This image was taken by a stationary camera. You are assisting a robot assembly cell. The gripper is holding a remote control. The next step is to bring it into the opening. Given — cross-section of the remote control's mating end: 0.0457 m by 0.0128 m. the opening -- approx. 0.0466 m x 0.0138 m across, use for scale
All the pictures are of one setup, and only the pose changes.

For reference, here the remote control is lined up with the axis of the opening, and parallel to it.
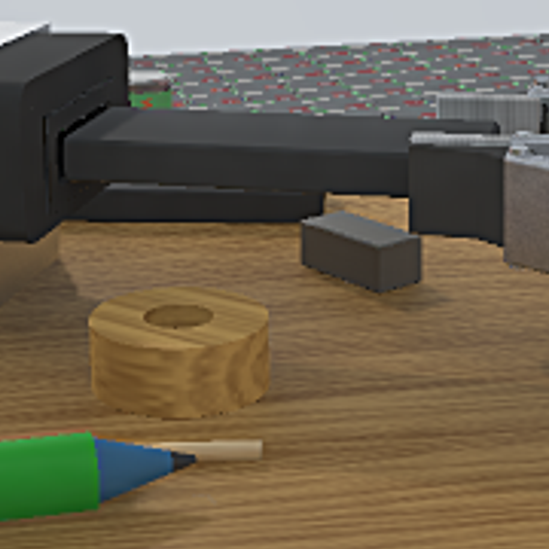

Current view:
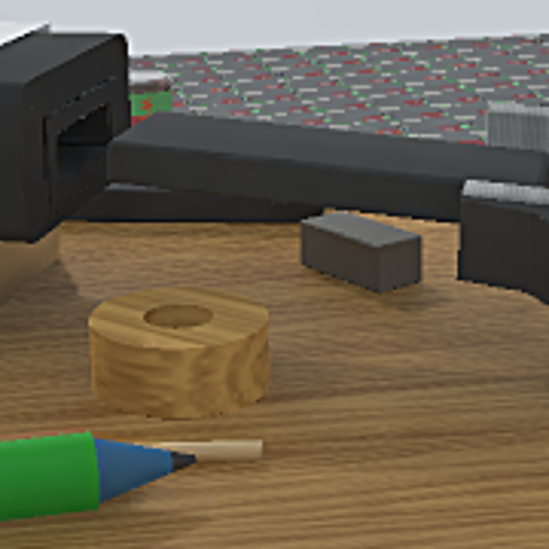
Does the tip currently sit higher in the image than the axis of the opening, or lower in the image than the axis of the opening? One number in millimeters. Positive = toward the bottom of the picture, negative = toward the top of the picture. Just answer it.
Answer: 0

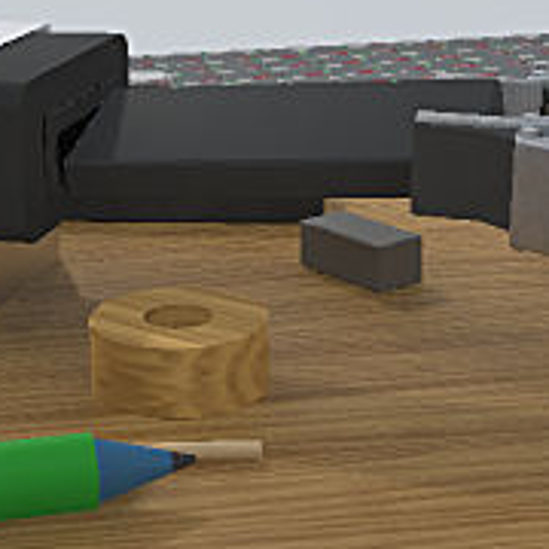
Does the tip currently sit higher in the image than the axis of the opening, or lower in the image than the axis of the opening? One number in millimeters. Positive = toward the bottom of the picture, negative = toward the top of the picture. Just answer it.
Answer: 0

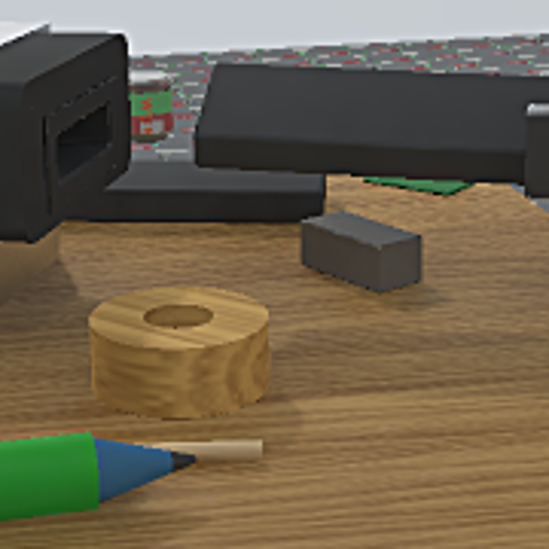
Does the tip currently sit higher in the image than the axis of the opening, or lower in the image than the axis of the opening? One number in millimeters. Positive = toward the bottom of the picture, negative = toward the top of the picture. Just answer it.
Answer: -10

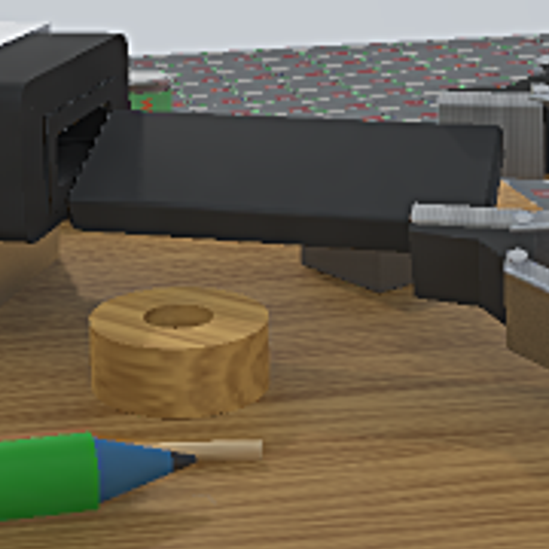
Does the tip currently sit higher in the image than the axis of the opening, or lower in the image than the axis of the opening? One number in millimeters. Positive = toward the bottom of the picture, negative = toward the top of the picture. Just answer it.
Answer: +8

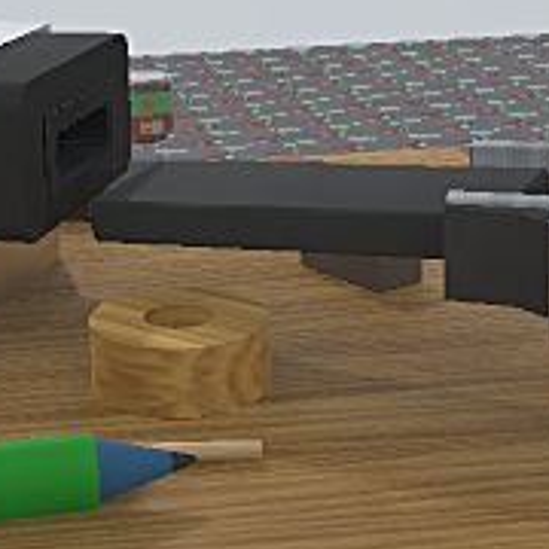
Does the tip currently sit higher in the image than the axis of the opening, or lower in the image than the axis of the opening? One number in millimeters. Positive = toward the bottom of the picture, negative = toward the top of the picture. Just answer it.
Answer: +17

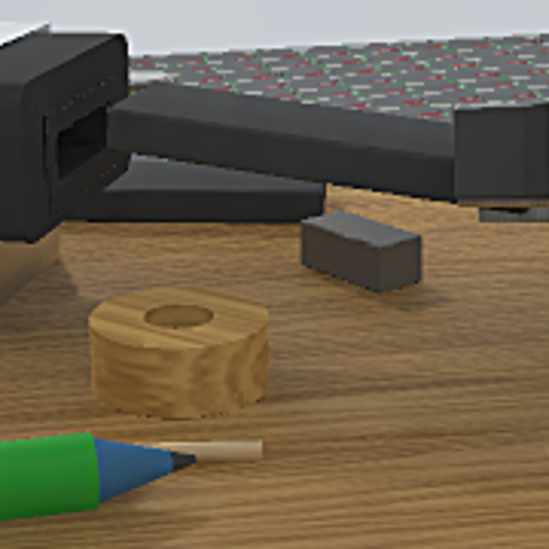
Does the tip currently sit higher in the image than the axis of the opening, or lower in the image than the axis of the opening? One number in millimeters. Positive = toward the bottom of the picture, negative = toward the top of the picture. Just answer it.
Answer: -9

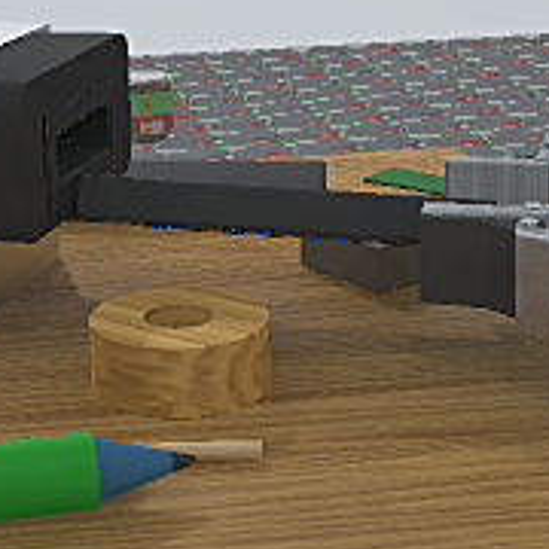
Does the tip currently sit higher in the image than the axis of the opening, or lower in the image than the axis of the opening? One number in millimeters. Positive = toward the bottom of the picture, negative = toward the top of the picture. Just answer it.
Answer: +17
